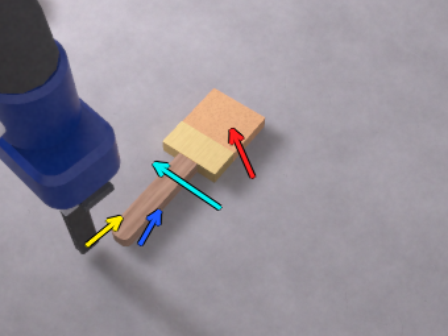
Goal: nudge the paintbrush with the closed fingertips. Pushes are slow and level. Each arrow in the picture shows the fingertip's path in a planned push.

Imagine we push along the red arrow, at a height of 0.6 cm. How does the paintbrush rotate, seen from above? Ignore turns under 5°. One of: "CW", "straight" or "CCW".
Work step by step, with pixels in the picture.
The push goes from [252, 176] to [232, 130].
In the picture, it goes mostly up.
The center of mass is at [193, 156].
The push's line passes right of the center of mass.
Pushing up, right of the center of mass, turns it counterclockwise.
Answer: CCW
